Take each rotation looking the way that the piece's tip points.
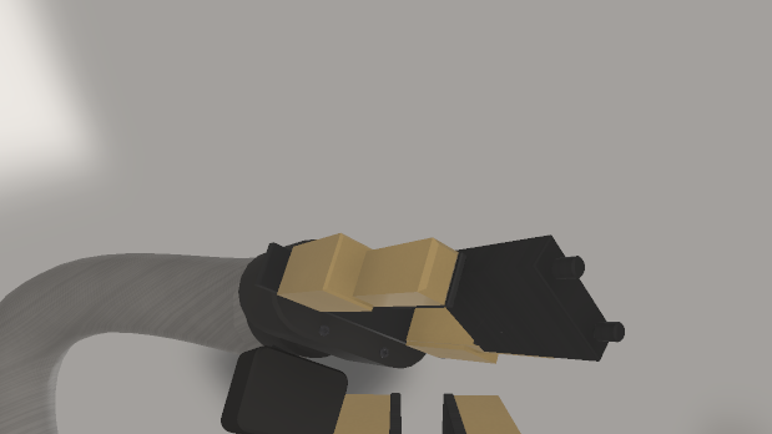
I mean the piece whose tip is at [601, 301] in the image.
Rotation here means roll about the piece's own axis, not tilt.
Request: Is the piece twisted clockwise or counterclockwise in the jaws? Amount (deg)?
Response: 21° counterclockwise
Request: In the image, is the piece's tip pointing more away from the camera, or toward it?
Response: toward
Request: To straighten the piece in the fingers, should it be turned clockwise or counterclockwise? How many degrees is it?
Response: 21° clockwise
